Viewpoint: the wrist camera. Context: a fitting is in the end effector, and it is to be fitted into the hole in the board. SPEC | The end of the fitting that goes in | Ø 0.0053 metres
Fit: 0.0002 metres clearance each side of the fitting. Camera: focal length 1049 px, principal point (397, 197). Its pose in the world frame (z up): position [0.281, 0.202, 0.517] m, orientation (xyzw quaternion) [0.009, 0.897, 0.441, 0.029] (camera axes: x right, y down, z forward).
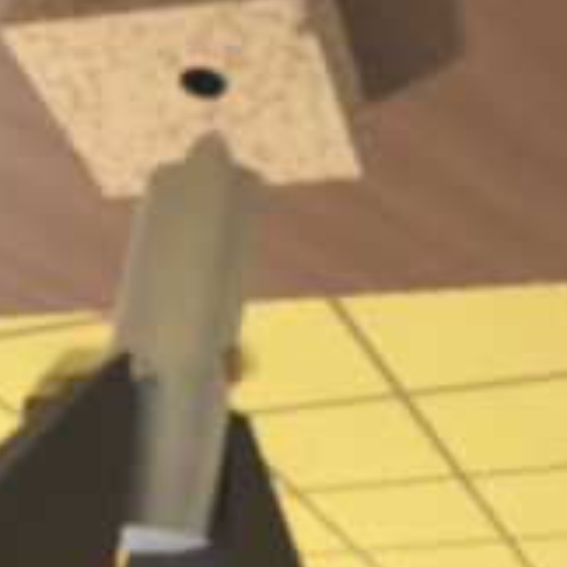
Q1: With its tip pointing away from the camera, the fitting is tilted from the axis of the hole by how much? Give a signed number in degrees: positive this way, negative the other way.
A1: -5

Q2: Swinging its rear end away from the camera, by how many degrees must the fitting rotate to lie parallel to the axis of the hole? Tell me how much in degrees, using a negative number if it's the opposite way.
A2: -5

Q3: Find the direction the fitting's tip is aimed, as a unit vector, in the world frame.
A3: [-0.02, -0.09, -1.00]

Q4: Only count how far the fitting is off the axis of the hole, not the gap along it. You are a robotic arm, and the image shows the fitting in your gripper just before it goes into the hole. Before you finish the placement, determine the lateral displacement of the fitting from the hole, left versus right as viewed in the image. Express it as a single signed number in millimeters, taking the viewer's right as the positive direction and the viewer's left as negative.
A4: +2.4 mm

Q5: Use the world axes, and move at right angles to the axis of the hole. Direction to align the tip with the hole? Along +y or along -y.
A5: +y

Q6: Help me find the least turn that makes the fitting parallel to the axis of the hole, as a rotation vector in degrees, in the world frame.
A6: [5, -1, 0]

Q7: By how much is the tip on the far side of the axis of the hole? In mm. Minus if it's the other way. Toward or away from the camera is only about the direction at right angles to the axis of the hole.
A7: -1.7

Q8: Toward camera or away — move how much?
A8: 1.7 mm away from the camera.

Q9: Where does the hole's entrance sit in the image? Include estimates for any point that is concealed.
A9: (203, 83)

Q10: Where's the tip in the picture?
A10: (214, 134)

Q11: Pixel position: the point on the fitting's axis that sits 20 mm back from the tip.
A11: (183, 294)

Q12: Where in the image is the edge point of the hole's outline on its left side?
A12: (178, 77)

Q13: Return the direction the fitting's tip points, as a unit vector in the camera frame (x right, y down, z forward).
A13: [0.06, -0.84, 0.54]

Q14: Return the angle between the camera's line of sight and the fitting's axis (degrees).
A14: 56

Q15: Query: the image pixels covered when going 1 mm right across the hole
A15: 8.7

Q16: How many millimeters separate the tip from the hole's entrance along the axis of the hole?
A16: 8.7 mm

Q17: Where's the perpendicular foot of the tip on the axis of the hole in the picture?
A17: (190, 139)

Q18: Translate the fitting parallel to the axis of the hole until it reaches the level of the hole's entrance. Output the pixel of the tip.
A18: (225, 77)
